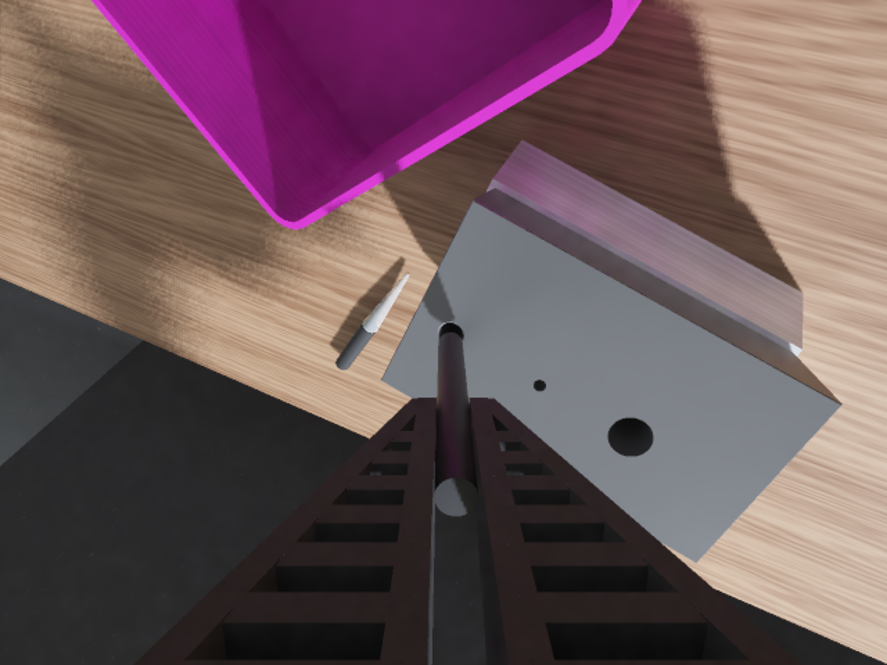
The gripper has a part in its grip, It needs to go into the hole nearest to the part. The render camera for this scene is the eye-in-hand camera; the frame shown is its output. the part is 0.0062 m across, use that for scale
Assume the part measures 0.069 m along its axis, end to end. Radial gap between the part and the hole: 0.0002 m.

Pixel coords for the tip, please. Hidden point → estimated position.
(450, 344)
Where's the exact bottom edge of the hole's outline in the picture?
(450, 346)
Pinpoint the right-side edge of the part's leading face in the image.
(462, 344)
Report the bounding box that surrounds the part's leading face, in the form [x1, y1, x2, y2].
[438, 332, 462, 355]
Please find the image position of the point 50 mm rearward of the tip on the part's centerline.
(453, 435)
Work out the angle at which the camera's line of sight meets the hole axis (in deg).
22 deg
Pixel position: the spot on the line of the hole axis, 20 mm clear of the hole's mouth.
(431, 362)
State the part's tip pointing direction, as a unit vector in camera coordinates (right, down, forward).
[0.00, -0.29, 0.96]
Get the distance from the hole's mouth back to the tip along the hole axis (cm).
0.31 cm
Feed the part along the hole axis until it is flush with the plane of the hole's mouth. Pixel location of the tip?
(453, 340)
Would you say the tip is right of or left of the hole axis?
right
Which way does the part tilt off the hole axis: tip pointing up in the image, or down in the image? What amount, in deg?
down, 1 deg
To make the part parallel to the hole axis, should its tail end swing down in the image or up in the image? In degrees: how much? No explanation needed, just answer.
down, 1 deg
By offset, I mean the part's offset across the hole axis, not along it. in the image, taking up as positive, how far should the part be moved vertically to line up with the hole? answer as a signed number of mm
+1.3 mm
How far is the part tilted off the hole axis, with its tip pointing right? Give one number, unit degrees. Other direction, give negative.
-13
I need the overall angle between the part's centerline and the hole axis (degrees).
13 deg
